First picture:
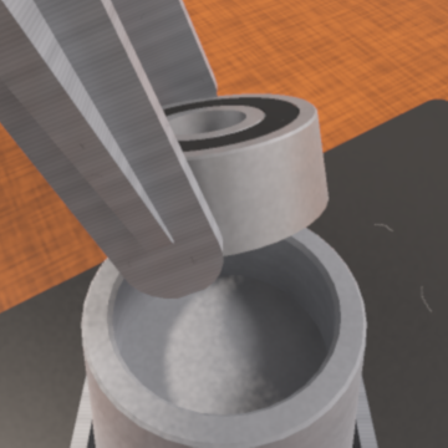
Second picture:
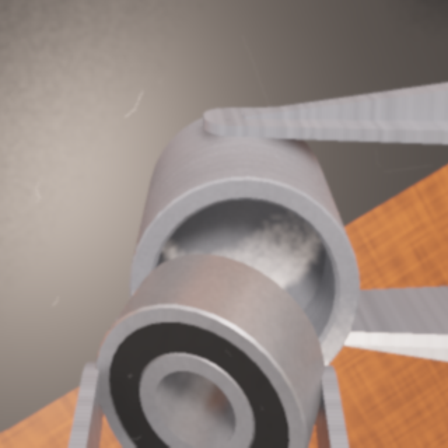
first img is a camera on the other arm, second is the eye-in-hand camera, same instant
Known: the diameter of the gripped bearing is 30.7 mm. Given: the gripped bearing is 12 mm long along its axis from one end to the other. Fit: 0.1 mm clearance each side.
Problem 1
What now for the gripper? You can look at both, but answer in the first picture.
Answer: Swing the gripped bearing's back end 7.6° to the right and 19.8° toward the viewer, pivoting on its leading end. Shift the gripped bearing 1.1 mm to the right and 3.7 mm toward the viewer. Then guide it straight in.
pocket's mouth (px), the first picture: [224, 300]
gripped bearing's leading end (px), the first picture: [215, 204]
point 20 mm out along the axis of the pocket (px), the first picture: [224, 186]
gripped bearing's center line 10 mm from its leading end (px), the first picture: [205, 133]
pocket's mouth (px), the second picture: [244, 290]
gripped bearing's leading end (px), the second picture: [223, 348]
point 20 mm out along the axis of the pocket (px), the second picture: [250, 370]
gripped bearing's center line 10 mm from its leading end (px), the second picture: [199, 400]
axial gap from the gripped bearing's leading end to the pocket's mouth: 13.7 mm
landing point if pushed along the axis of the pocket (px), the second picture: [222, 296]
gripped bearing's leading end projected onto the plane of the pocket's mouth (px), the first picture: [216, 279]
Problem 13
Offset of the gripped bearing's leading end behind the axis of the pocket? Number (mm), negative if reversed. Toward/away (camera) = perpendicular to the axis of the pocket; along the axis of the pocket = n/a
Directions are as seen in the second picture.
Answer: 0.8
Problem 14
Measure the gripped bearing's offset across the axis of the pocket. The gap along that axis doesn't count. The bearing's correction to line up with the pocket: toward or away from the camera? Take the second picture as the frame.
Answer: Toward
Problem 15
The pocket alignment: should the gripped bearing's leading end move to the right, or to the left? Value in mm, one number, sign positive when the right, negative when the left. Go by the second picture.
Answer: 3.8
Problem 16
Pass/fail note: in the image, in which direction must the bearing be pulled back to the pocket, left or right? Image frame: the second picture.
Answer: Right
